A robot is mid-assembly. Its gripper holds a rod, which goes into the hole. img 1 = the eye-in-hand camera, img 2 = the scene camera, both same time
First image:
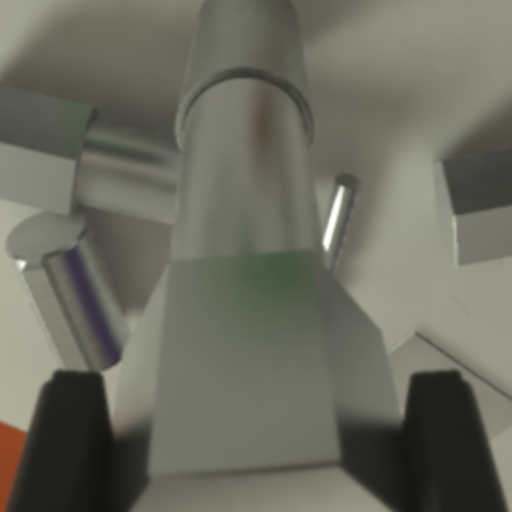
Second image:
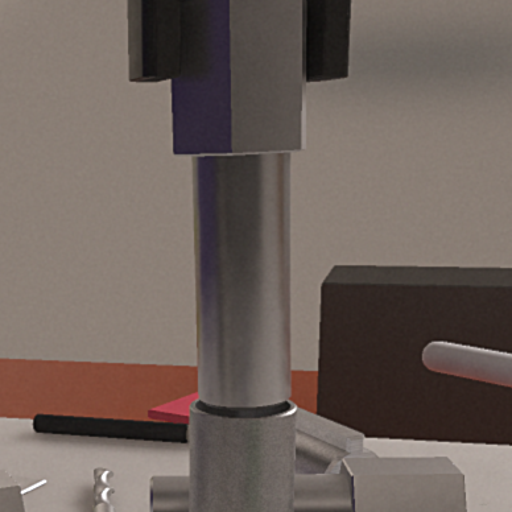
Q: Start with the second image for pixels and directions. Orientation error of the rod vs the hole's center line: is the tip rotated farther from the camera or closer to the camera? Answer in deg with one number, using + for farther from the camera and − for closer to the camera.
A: 1
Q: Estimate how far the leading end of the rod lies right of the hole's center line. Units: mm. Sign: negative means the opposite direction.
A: 0.4
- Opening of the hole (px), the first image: [244, 131]
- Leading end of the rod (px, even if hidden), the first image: [244, 130]
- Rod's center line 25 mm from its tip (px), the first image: [246, 194]
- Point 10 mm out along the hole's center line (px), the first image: [243, 155]
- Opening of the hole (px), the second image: [242, 405]
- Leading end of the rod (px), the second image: [244, 399]
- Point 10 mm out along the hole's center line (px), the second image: [243, 369]
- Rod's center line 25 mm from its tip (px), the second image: [243, 307]
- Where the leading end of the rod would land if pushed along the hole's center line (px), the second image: [244, 406]
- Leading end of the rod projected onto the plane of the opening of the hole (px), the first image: [244, 126]
